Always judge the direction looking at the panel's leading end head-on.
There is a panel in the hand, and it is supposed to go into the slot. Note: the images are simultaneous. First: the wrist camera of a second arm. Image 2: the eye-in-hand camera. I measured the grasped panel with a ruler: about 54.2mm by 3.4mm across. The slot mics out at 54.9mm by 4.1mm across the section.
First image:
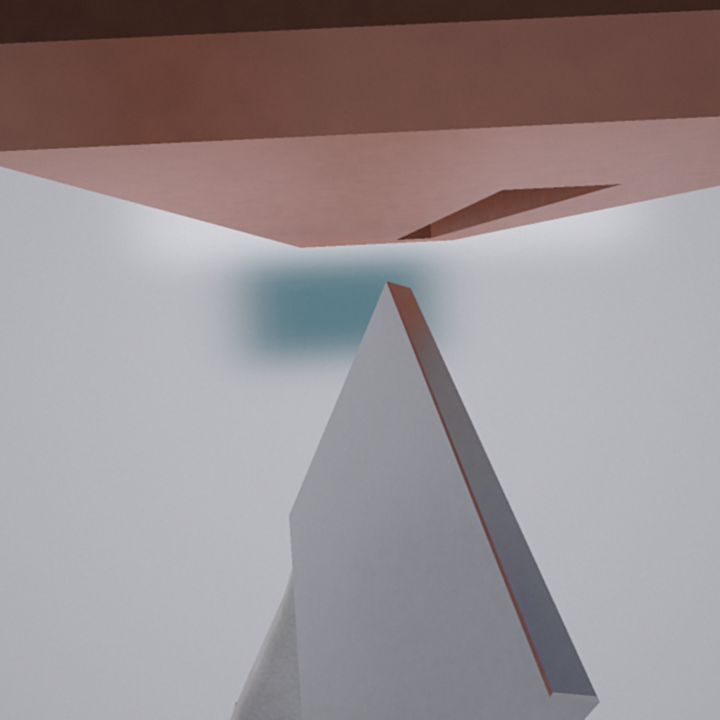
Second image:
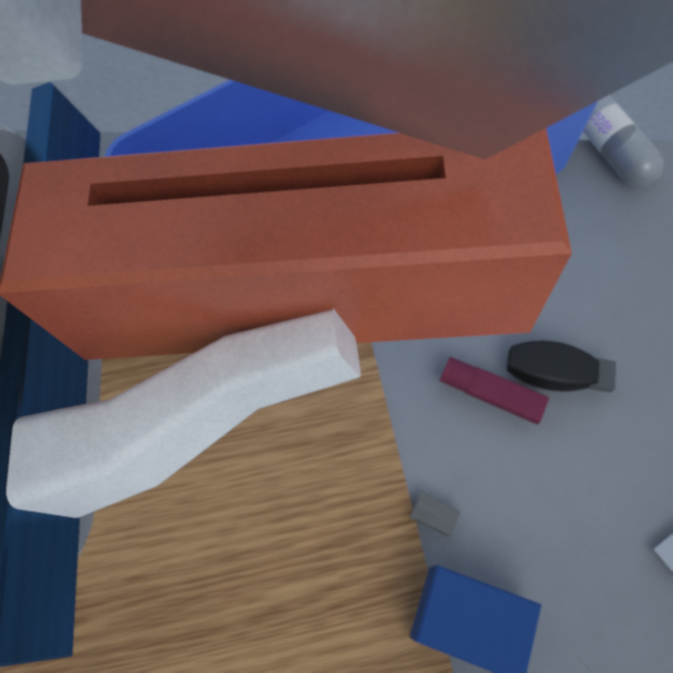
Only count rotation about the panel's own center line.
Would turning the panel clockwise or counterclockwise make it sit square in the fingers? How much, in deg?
Clockwise, 15 degrees

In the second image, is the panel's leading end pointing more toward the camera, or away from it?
Away

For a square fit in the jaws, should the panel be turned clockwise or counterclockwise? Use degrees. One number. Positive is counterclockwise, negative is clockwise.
-15
